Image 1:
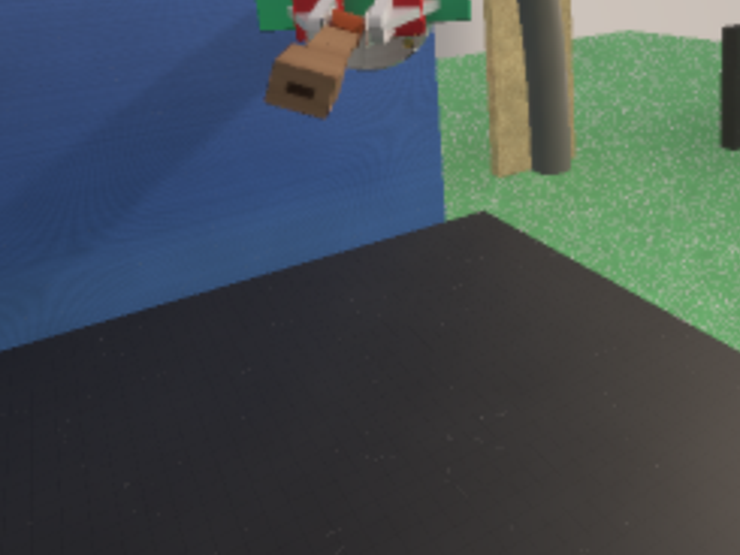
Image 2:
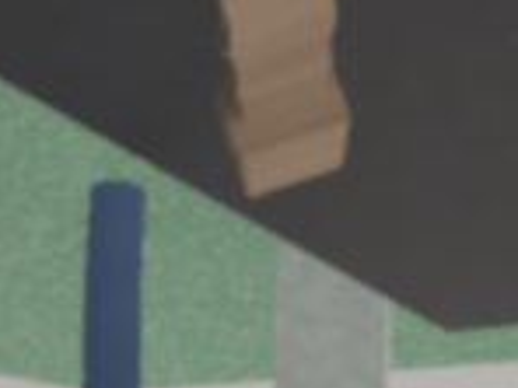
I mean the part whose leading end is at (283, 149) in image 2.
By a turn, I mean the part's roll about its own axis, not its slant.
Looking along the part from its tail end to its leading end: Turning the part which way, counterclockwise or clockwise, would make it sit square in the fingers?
Clockwise

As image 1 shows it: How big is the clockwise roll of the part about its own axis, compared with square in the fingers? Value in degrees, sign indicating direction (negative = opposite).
20

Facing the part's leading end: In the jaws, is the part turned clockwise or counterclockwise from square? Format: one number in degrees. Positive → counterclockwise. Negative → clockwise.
-20

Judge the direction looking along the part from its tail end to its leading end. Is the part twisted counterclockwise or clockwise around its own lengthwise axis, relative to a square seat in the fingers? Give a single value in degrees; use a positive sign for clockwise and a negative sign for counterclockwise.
-20
